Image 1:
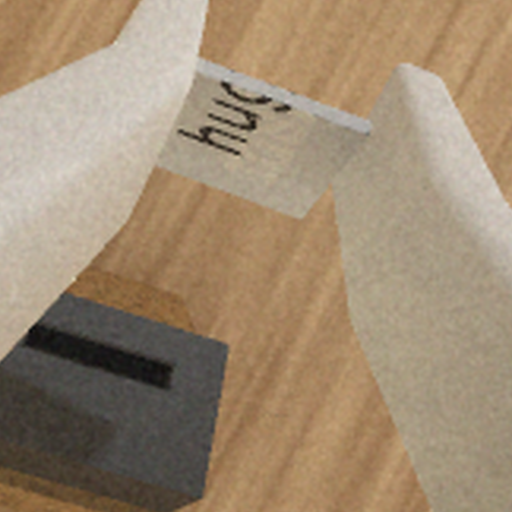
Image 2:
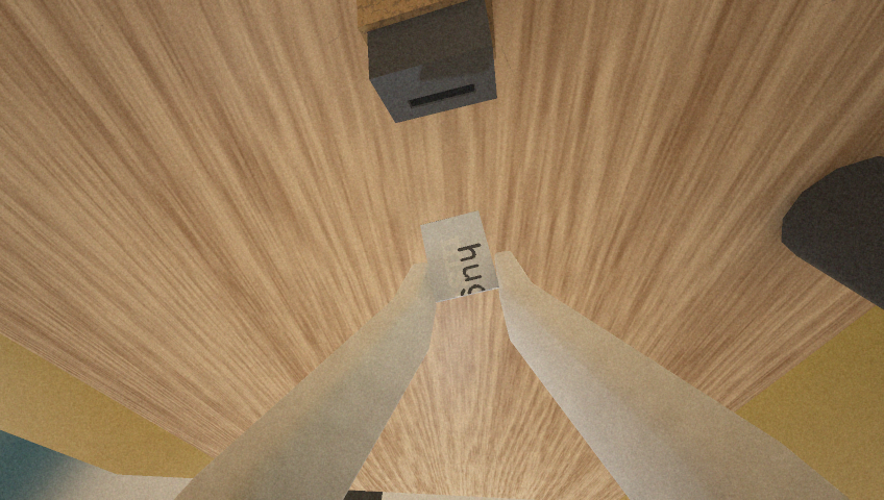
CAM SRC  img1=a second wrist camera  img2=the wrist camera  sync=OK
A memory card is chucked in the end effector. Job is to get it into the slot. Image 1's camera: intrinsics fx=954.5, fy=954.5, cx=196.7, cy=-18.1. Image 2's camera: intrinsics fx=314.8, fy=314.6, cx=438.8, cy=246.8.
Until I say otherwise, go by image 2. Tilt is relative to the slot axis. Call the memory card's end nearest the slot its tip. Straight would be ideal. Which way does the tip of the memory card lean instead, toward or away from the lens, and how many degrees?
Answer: Away from the lens, 6°
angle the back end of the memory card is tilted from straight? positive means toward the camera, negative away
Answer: +6°
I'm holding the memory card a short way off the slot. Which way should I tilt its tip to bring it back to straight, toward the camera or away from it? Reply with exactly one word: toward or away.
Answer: toward
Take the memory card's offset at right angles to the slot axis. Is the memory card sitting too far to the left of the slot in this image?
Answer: Yes
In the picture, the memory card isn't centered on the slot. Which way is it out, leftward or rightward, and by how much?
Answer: Leftward, 2.5 mm
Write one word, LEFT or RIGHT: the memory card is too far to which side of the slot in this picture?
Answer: LEFT
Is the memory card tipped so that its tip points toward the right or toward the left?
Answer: Its tip points toward the left.
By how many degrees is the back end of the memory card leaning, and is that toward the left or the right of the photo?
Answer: 6°, toward the right.
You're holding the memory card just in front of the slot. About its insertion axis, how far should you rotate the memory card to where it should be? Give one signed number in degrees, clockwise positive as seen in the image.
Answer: -5°
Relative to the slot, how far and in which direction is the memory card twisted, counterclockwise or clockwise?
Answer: It's twisted 5° clockwise.
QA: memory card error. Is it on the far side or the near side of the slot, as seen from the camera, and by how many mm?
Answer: Far side, 15.7 mm
